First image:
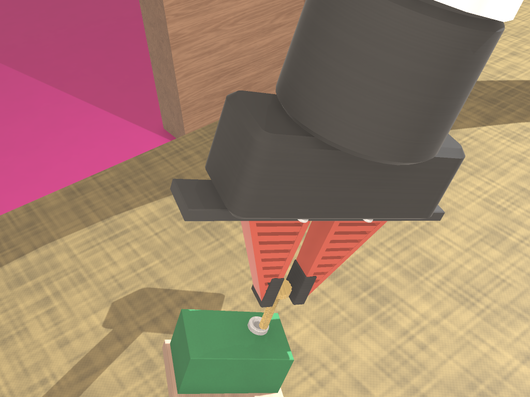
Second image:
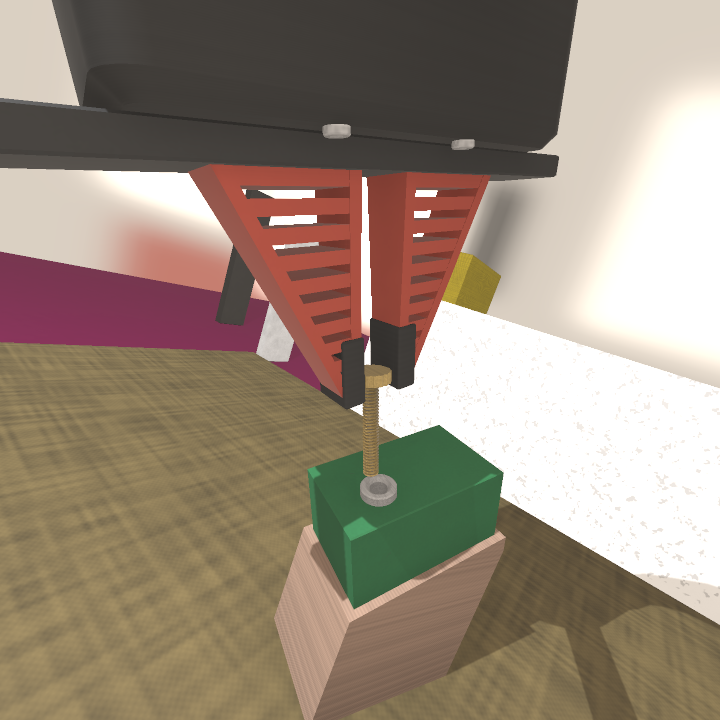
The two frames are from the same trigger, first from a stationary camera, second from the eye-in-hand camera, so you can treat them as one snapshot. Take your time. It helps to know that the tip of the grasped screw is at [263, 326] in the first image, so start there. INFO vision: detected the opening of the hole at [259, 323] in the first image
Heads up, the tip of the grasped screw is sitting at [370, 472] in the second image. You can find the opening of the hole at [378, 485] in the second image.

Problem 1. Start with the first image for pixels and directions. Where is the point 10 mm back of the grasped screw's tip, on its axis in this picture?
[268, 314]
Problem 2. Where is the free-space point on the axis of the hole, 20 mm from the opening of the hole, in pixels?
[270, 297]
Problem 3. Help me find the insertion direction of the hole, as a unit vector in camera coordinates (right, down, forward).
[-0.30, 0.80, 0.53]
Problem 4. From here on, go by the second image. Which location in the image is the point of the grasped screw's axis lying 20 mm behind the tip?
[370, 412]
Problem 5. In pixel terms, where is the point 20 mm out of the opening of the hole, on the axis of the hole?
[378, 429]
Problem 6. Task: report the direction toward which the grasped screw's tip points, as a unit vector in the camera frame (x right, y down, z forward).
[0.01, 0.97, 0.26]
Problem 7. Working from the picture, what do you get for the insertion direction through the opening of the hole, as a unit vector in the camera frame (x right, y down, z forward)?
[0.02, 0.92, 0.38]
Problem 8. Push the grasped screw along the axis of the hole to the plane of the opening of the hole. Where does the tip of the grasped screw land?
[370, 478]
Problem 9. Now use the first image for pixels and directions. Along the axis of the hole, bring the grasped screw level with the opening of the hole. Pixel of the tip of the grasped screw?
[261, 329]
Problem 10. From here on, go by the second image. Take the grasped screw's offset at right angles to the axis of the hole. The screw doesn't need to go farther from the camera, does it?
No, it doesn't.
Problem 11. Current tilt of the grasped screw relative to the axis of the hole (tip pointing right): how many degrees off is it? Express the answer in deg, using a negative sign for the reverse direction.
-1
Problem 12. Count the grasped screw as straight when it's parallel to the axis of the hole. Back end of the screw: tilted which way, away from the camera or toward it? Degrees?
Away from the camera, 7°
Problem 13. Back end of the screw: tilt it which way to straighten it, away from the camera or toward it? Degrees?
Toward the camera, 7°
